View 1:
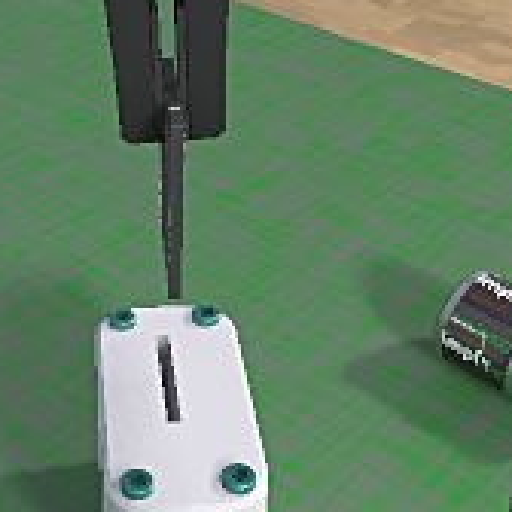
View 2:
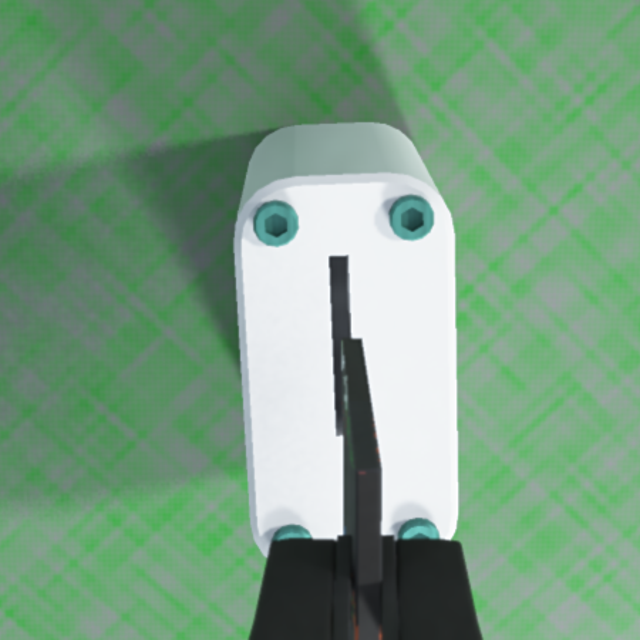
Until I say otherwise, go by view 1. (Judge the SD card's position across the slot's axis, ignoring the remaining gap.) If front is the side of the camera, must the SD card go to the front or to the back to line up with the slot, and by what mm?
To the back, 1.1 mm.
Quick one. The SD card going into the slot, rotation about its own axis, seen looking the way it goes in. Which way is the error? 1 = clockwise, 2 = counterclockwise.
1
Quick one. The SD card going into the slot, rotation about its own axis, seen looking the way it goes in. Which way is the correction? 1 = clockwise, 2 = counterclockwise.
2
